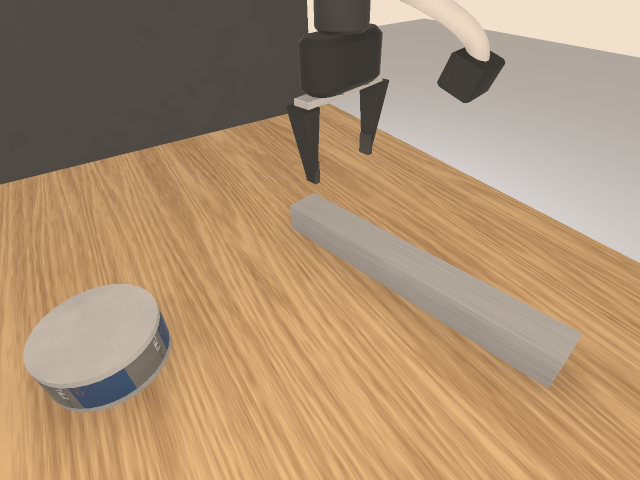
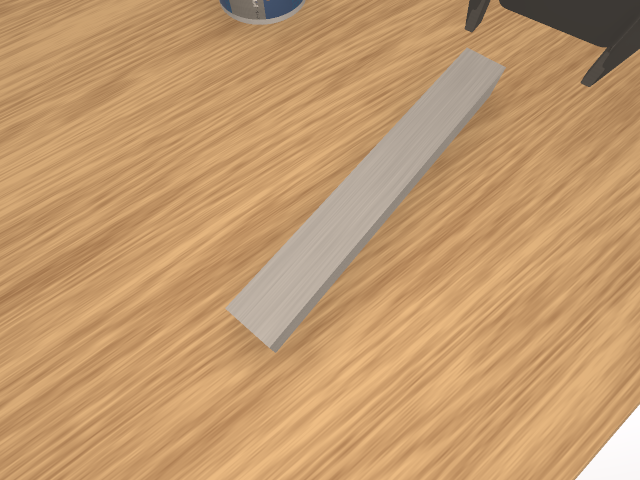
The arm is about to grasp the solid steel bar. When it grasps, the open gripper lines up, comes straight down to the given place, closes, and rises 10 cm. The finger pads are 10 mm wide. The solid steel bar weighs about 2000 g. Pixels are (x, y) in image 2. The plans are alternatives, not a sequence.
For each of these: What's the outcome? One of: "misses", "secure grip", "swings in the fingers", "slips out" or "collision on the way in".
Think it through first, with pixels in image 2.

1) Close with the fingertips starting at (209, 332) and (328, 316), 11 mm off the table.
Way in: clear.
The fingers overlap it by 17 mm from their tips.
They meet a corner or a slope.
That's too steep for friction to hold.
Answer: slips out

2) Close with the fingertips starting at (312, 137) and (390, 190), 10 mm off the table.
Way in: a finger hits the solid steel bar at (397, 186).
Answer: collision on the way in
